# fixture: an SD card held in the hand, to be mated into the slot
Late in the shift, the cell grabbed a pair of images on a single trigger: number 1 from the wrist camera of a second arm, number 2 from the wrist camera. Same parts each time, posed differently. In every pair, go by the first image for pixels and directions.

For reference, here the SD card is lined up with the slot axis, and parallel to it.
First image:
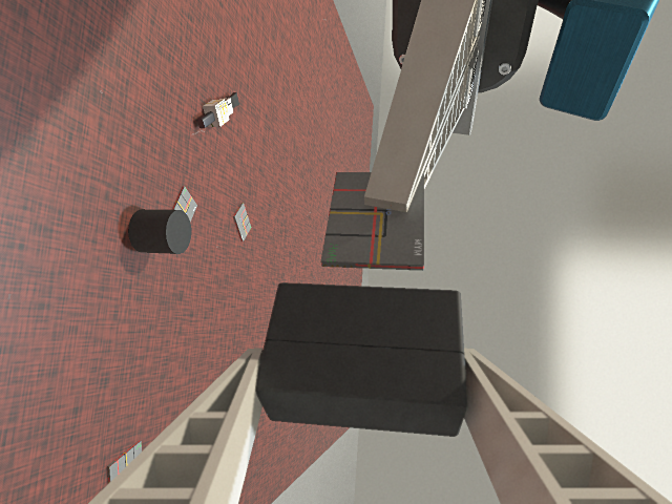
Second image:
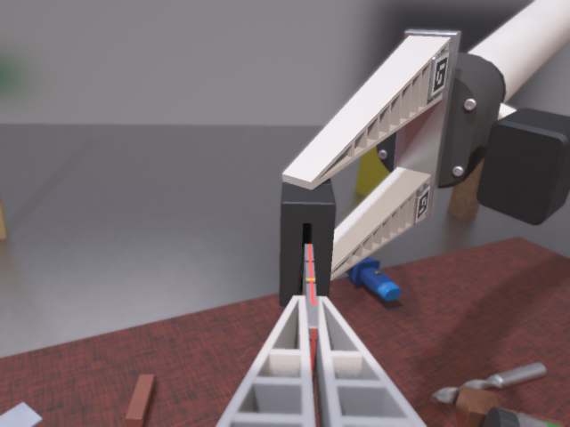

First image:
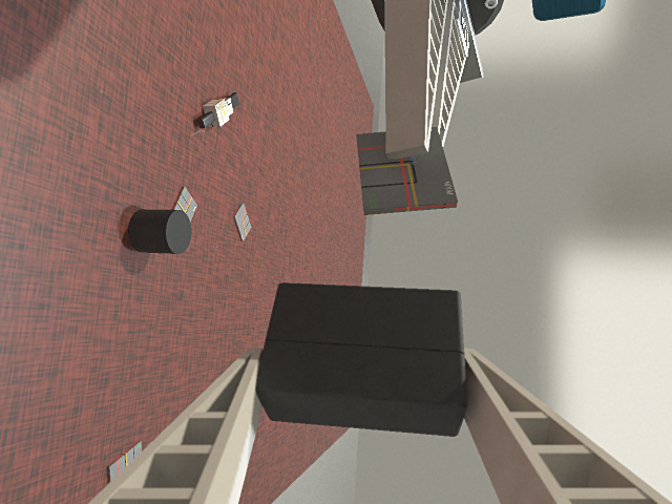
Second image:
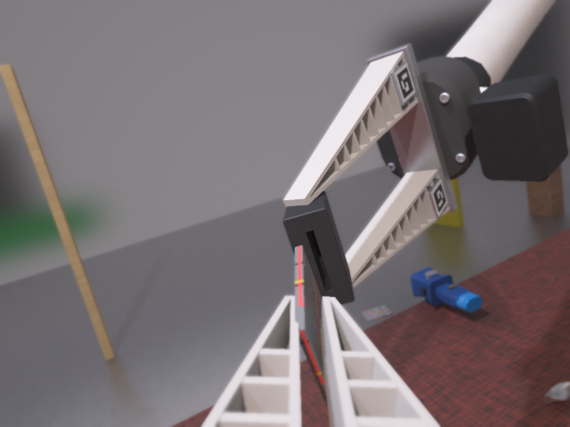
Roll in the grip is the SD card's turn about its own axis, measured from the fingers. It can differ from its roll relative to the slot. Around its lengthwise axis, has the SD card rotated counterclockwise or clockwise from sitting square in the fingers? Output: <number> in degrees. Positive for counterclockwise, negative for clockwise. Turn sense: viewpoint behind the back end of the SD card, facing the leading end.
20
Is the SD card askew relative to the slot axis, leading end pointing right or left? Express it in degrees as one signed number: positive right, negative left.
9
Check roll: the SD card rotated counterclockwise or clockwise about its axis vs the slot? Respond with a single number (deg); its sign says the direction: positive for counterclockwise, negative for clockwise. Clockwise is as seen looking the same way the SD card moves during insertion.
0
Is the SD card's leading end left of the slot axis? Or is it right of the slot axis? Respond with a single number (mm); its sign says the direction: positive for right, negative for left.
8.7
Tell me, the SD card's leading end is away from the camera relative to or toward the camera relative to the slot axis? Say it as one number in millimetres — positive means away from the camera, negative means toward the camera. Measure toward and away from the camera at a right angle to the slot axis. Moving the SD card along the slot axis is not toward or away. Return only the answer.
-0.3
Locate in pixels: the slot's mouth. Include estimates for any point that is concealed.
(368, 306)
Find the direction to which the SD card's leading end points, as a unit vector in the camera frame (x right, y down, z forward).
[0.03, 0.77, -0.64]
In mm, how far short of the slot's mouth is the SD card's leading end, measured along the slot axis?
30.1 mm

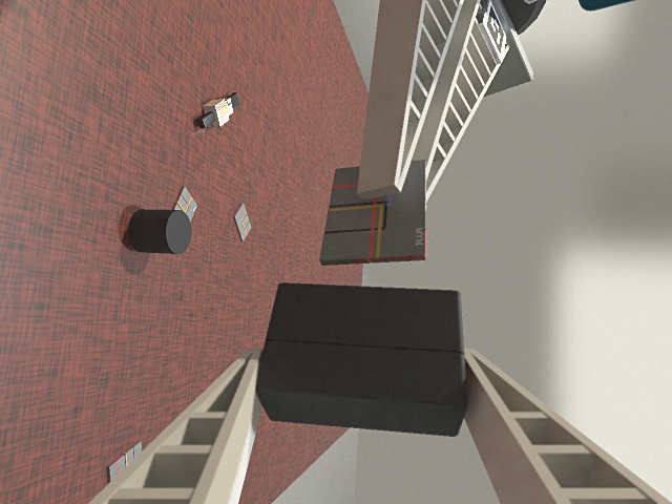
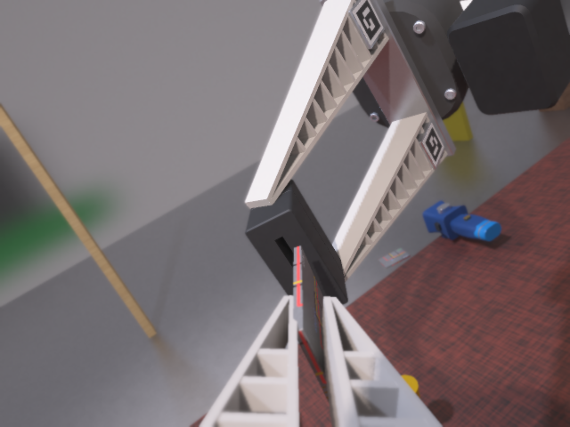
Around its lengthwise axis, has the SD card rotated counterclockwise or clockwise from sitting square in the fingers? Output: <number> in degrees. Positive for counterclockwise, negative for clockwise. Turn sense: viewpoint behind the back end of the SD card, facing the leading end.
22
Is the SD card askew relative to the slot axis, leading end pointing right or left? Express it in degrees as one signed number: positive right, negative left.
0
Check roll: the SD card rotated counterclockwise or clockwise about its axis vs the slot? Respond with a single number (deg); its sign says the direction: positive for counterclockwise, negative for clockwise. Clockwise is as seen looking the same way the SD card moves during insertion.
-8
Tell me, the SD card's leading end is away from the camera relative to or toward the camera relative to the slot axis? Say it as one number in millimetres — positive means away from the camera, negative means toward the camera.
-4.5
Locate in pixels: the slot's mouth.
(368, 306)
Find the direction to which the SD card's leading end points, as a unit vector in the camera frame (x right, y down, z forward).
[-0.12, 0.77, -0.63]
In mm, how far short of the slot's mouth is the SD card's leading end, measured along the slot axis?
9.2 mm

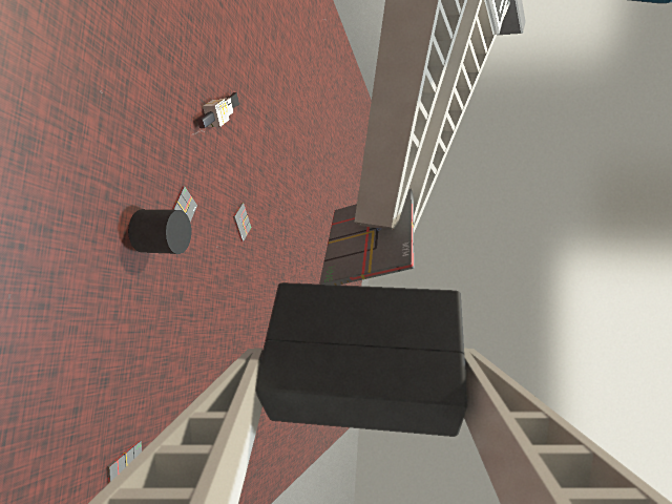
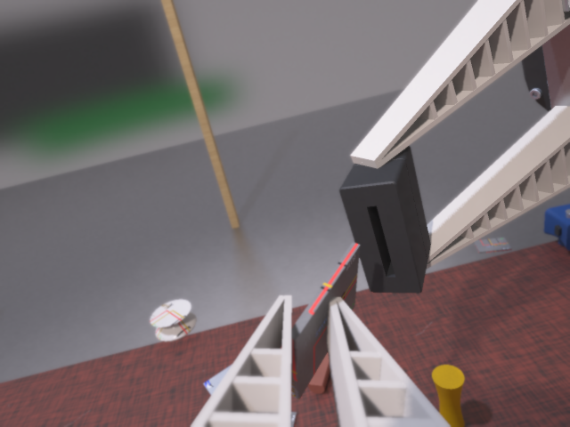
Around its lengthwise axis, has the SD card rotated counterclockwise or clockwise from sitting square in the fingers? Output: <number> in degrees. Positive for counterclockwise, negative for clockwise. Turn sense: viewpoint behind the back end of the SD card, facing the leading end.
4
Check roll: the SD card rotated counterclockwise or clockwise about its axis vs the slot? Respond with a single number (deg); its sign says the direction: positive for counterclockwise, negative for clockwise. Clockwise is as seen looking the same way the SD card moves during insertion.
-19
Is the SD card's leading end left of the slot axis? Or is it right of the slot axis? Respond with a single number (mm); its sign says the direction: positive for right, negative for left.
-1.3
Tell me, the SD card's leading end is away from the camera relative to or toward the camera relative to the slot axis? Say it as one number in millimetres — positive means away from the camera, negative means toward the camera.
5.6
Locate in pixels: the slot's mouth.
(368, 306)
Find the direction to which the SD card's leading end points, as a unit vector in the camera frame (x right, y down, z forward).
[-0.12, 0.65, -0.75]
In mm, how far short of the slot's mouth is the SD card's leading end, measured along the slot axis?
12.1 mm

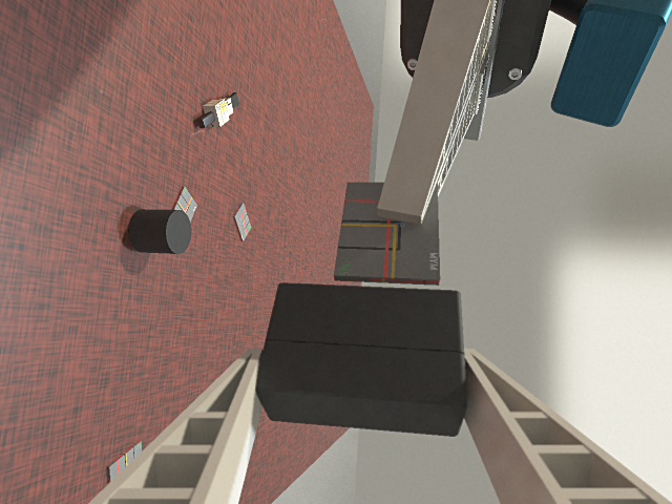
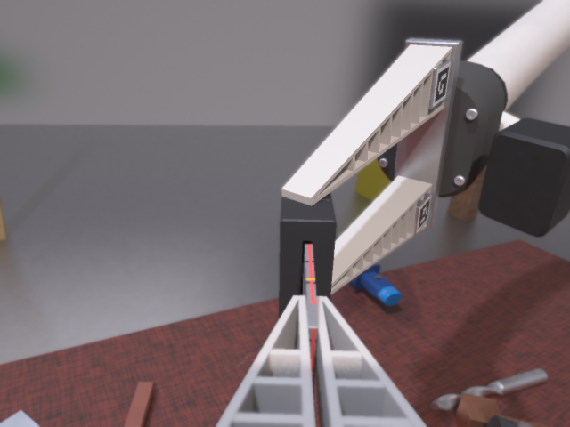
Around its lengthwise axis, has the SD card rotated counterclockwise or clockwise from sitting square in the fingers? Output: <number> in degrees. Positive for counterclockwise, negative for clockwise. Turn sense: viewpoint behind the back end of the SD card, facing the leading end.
0
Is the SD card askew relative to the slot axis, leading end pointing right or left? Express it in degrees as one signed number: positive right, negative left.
0
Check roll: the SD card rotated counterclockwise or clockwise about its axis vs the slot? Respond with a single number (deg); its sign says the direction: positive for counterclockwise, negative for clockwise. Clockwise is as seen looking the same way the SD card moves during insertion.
0
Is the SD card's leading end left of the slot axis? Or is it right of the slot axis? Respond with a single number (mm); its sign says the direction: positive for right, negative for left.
3.5
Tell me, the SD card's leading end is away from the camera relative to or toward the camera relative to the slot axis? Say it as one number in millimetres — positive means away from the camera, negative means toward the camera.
-0.2
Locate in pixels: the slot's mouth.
(368, 306)
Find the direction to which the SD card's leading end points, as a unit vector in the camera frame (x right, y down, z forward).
[-0.12, 0.77, -0.63]
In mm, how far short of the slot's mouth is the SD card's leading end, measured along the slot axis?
7.1 mm
